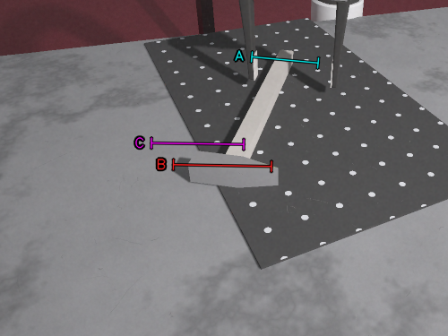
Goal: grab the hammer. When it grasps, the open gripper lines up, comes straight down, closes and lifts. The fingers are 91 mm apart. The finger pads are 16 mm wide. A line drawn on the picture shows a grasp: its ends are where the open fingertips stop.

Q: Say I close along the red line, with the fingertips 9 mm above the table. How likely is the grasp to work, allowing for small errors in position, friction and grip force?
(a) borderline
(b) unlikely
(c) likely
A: c
